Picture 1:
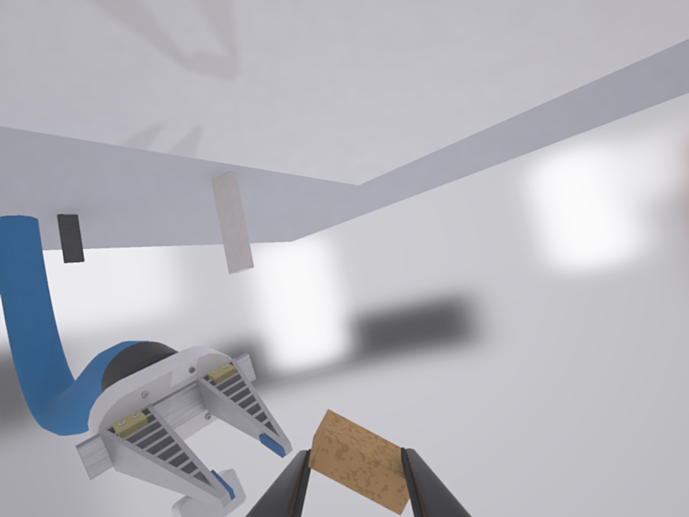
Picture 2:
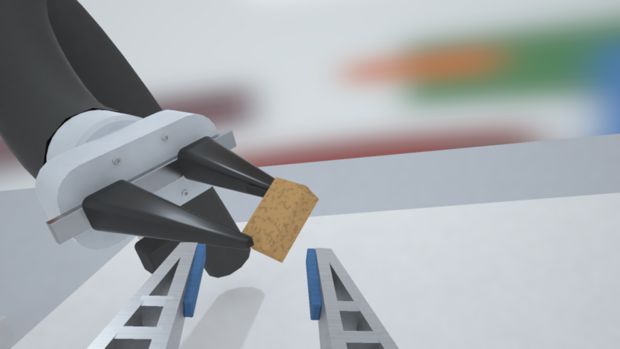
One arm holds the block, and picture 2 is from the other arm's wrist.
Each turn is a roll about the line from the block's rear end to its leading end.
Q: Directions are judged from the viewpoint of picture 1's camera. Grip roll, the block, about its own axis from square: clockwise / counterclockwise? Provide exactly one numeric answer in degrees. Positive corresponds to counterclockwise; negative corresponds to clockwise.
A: -30
